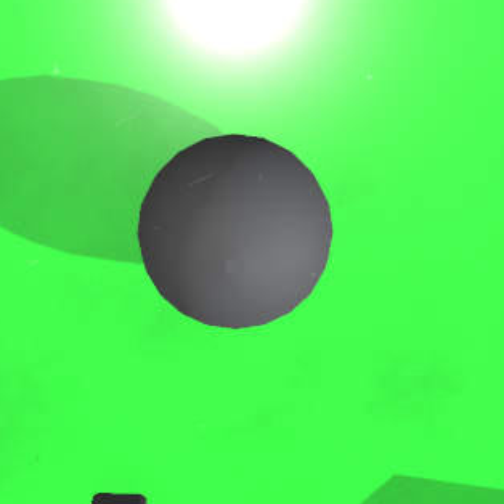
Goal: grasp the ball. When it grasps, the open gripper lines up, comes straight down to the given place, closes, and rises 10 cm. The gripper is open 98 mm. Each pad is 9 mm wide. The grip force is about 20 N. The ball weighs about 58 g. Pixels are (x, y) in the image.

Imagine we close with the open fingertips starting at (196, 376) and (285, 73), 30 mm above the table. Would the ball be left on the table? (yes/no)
no
